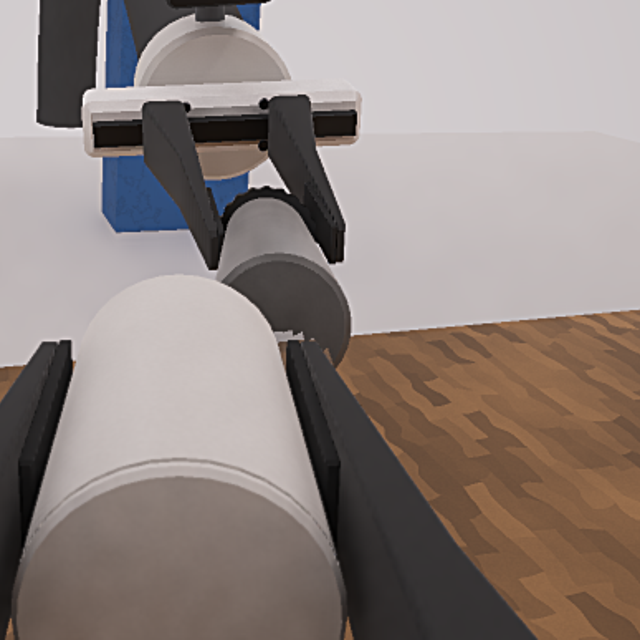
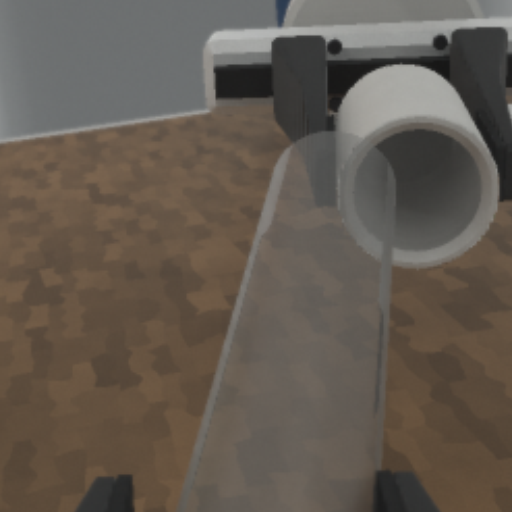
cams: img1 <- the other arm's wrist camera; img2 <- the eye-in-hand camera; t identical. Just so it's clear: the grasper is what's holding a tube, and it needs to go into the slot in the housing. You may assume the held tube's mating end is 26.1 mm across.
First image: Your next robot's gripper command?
Tilt the tube's tail end 4° to the left and 10° nearer to the camera, pivoting on its leading end. Move the tube 19 mm to the left and 2 mm further from the camera. Then guide it straight in.
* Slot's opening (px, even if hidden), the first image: (179, 370)
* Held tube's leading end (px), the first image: (279, 325)
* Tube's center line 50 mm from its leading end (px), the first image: (271, 274)
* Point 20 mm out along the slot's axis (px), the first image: (179, 324)
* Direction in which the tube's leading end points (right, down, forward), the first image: [-0.09, 0.05, -1.00]
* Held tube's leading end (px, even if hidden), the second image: (333, 186)
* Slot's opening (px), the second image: (417, 194)
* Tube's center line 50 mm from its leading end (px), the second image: (311, 320)
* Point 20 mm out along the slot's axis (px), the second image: (426, 225)
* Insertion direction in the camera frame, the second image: [0.08, -0.36, 0.93]
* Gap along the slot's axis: 8 mm
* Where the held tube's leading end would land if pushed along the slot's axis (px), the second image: (333, 175)
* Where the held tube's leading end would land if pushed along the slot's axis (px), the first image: (284, 343)
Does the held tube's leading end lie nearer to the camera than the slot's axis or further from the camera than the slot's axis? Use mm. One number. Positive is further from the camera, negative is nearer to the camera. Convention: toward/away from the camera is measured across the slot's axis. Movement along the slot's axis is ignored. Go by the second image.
-7
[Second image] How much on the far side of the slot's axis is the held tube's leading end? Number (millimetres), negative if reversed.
-7
